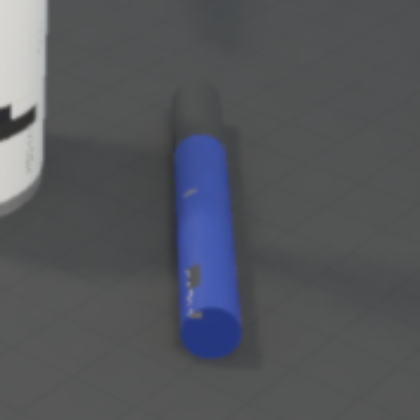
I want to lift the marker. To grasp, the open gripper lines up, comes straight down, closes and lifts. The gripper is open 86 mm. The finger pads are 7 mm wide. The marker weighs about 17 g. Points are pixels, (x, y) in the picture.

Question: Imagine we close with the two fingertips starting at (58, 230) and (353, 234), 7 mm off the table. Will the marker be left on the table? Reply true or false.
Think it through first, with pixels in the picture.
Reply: Way in: clear.
The fingers overlap it by 10 mm from their tips.
Width at the pads: 15 mm
Once gripped, the pads press on it head-on.
Weight: about 17 g
Center of mass: (202, 203), 15 mm horizontally from the middle of where it's gripped
The pads can hold that.
Answer: false
